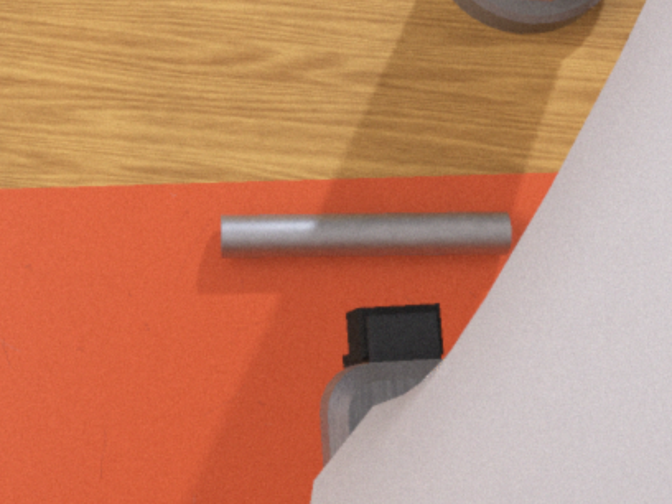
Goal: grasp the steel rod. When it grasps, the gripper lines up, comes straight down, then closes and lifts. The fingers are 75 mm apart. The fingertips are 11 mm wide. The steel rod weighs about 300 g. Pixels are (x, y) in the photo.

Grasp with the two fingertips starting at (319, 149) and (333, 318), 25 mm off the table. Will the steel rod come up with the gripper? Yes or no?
No
